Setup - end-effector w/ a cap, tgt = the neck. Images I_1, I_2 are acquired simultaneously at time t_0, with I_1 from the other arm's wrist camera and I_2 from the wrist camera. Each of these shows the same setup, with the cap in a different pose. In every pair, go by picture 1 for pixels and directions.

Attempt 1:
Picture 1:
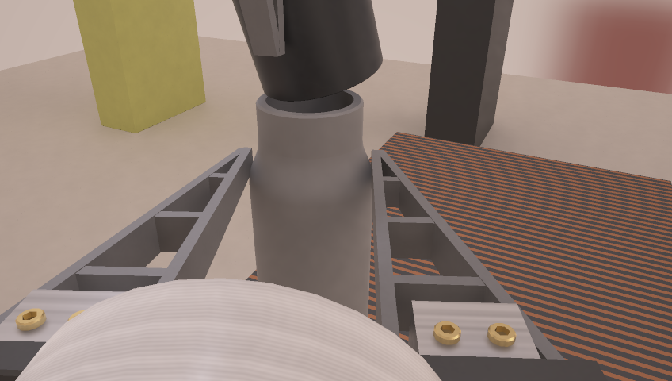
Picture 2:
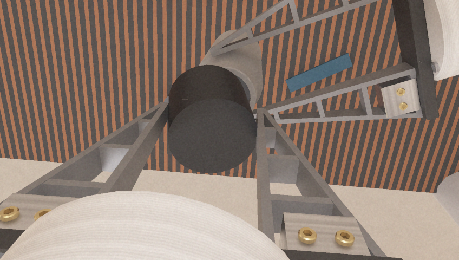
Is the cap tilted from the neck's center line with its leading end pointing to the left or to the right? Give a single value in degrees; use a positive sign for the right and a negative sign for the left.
14
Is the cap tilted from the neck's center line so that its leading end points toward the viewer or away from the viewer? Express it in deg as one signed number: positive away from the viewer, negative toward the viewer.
7

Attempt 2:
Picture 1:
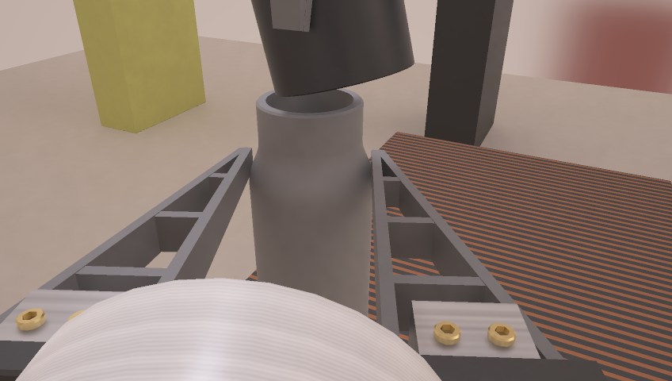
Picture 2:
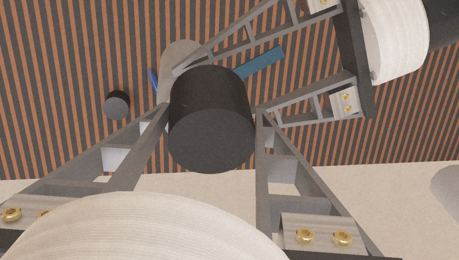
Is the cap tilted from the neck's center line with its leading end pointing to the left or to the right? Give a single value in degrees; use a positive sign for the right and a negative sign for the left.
13
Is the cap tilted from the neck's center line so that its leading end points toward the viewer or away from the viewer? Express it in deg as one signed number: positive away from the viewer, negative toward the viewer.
-9
